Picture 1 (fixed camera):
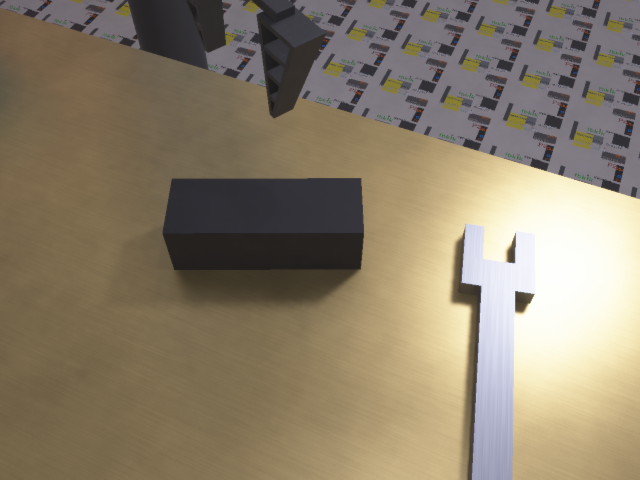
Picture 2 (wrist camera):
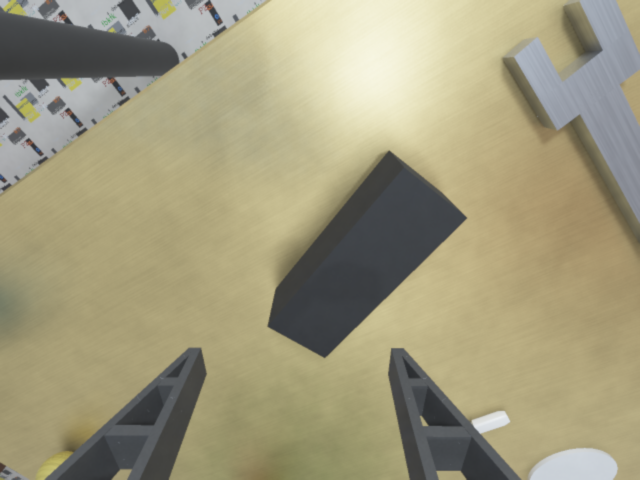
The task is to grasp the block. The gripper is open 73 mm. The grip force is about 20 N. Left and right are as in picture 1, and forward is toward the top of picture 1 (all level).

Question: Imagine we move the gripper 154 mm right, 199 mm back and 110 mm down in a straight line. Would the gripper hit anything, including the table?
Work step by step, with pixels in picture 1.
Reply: Path of the gripper's tip: [246, 78] to [501, 444]
Height above the table: 129 mm to 19 mm
Nothing is in the way.
Answer: No.
